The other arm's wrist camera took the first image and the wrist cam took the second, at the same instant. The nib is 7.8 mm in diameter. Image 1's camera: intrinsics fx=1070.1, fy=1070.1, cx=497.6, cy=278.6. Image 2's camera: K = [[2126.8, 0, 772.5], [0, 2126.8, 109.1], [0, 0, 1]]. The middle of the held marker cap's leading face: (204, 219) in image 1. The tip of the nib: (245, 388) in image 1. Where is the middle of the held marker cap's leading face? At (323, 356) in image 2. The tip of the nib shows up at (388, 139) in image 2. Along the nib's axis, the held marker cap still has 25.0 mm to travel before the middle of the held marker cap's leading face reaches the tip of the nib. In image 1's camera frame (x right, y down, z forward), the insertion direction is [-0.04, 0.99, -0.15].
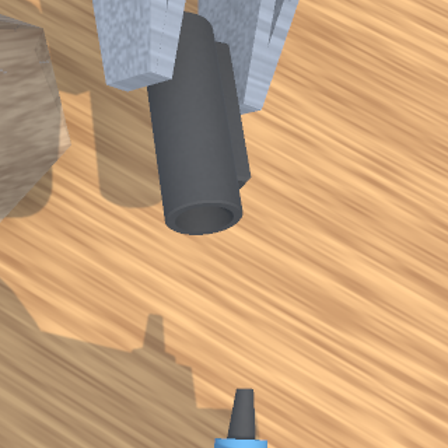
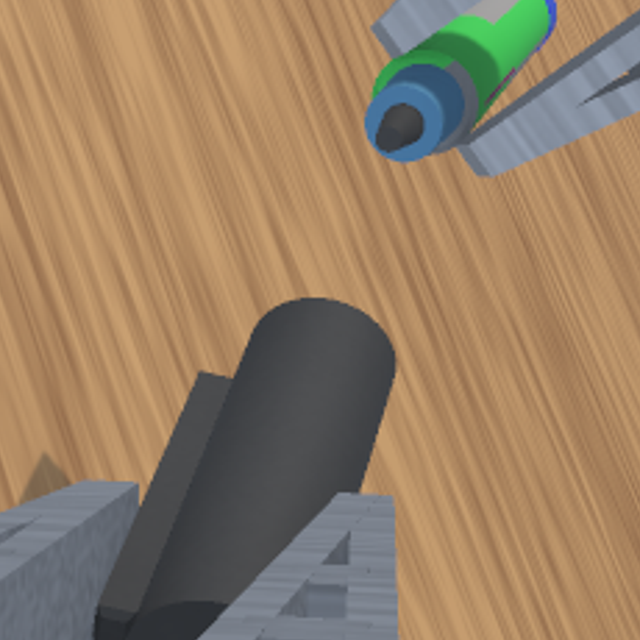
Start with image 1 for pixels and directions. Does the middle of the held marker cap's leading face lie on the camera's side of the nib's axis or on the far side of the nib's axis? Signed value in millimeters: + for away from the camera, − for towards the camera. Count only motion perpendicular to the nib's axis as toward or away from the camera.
+9.3

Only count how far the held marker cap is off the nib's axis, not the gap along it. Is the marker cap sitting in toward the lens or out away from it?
out

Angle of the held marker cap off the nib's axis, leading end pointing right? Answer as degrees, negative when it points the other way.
+12

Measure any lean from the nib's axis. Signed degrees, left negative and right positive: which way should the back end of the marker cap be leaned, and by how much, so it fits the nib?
+12°

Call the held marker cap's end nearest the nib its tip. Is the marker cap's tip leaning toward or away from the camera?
It's leaning toward the camera.

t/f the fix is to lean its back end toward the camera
true
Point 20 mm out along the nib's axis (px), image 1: (255, 246)
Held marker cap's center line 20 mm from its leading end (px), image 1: (187, 103)
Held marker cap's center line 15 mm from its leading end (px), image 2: (278, 483)
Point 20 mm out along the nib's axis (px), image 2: (338, 189)
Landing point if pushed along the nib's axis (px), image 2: (387, 271)
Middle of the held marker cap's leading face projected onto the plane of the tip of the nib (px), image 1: (190, 388)

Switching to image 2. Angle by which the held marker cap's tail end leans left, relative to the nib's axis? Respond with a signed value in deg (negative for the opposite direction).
+1

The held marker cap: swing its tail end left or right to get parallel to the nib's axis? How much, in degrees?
1° right
